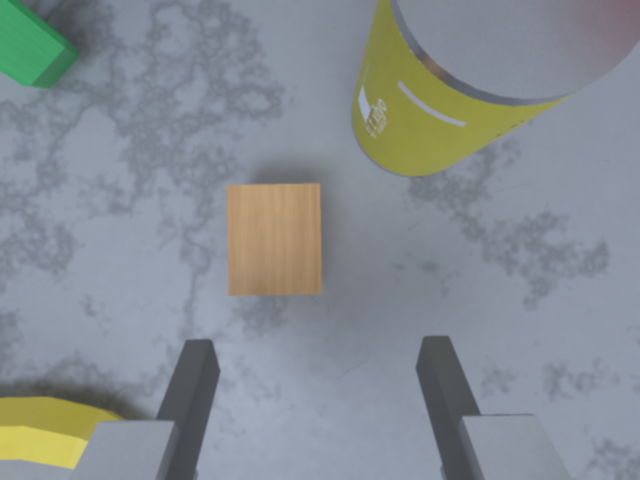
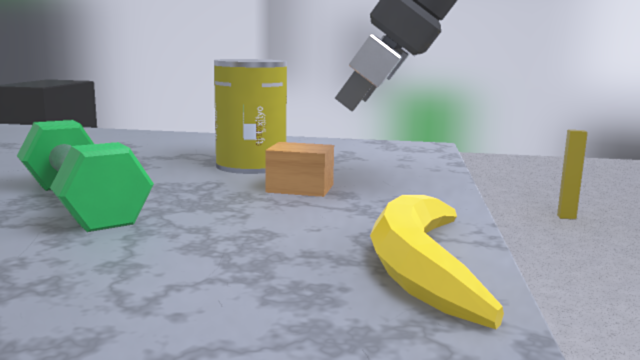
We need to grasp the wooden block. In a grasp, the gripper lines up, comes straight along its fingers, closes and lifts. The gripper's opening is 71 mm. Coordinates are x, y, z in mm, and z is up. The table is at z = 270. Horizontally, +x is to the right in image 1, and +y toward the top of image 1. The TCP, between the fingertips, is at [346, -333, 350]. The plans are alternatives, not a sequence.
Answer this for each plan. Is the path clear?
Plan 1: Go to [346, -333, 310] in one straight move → Yes
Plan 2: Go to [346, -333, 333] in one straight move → Yes
